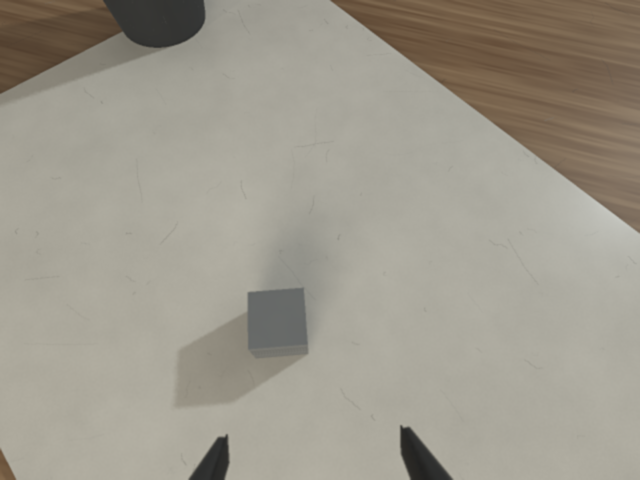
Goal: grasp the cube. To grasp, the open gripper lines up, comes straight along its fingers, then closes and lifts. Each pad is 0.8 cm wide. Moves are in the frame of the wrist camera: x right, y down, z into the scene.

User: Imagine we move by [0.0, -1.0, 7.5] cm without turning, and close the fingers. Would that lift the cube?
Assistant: No

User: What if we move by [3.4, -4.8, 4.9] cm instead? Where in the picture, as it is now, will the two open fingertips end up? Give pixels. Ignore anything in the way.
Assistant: [346, 256] and [463, 252]

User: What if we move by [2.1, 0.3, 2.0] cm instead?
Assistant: [310, 423] and [453, 416]

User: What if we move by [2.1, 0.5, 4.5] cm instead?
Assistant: [311, 399] and [431, 393]

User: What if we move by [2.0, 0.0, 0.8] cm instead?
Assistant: [307, 433] and [465, 424]
